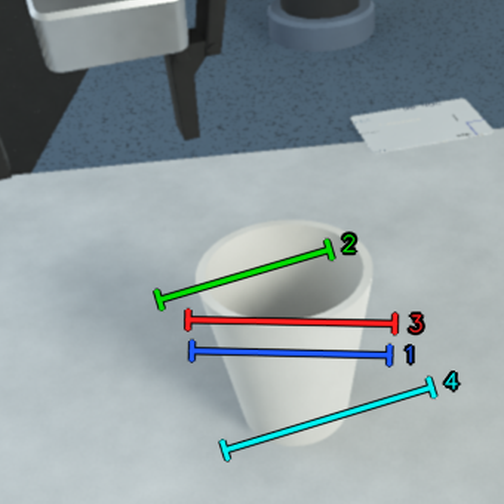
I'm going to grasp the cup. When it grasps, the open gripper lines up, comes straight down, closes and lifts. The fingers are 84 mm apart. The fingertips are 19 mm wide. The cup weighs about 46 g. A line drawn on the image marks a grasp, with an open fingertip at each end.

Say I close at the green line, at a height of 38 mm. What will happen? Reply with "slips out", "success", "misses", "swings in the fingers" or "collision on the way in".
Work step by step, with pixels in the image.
Open fingertips: (159, 299) and (329, 249)
Way in: clear.
Between the pads: nothing. They close 11 mm to the side of it.
Answer: misses
